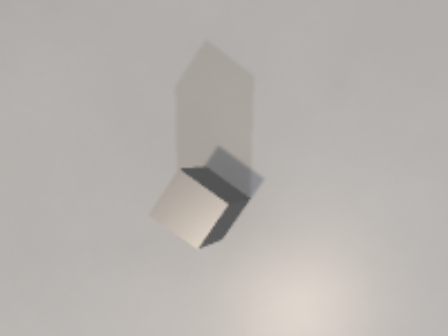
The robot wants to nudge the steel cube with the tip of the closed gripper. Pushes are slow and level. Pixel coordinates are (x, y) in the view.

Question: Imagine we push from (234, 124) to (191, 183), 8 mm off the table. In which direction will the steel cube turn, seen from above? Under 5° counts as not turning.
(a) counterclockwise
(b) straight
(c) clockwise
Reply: a
